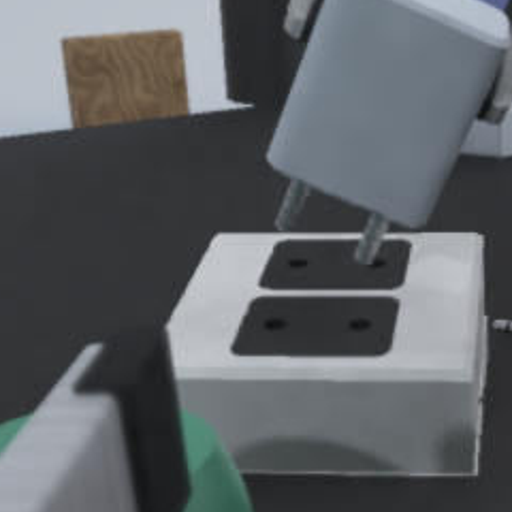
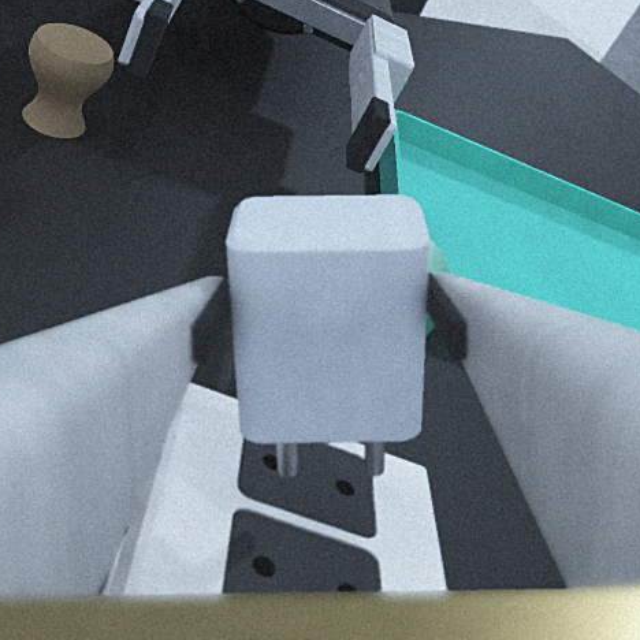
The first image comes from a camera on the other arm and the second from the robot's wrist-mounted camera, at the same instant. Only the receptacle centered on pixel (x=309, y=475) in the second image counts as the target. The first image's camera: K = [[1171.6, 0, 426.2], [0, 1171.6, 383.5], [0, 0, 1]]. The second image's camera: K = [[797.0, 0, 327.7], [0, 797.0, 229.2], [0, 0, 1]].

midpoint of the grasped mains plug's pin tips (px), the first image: (323, 244)
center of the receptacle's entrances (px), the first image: (317, 324)
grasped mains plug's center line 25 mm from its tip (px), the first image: (363, 148)
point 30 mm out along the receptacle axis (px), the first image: (305, 198)
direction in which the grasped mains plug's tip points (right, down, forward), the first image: [-0.39, 0.76, 0.51]
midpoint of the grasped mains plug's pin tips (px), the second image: (331, 472)
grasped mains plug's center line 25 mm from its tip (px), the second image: (329, 376)
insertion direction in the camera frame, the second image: [-0.41, 0.83, 0.38]
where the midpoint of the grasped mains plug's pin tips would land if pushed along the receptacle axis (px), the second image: (306, 514)
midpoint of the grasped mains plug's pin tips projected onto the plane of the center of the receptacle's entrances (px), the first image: (327, 297)

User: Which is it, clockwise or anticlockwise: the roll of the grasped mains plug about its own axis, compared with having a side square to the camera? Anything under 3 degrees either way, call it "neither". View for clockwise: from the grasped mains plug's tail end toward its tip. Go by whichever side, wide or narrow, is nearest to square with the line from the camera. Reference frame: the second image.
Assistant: neither

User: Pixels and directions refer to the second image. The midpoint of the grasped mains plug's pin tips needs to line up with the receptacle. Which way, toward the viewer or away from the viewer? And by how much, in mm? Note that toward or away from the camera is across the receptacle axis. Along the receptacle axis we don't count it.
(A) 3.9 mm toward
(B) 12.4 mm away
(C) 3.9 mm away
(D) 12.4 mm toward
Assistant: B

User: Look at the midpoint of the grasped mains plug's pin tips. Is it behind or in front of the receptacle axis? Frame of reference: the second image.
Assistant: in front

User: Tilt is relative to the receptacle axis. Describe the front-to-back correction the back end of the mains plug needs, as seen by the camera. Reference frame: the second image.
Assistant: Leaning away from the camera

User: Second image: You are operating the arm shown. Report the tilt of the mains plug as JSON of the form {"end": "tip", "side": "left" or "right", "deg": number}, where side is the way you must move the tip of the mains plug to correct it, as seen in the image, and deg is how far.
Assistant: {"end": "tip", "side": "left", "deg": 24}

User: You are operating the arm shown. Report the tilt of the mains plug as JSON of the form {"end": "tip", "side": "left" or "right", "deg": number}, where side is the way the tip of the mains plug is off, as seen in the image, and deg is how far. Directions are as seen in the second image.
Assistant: {"end": "tip", "side": "right", "deg": 24}
